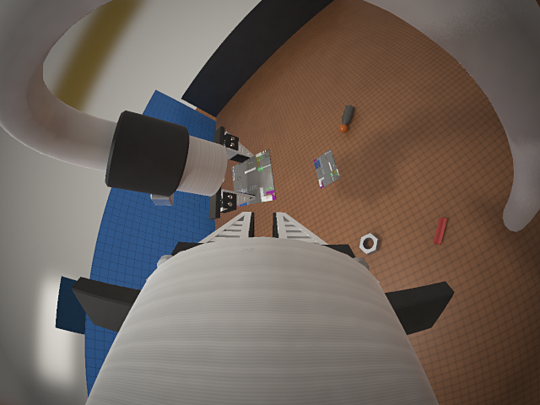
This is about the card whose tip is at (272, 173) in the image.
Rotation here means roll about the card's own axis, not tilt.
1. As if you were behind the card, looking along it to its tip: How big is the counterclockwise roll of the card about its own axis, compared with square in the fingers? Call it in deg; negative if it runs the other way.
-12

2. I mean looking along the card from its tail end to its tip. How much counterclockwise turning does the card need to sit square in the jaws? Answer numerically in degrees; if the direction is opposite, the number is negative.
12
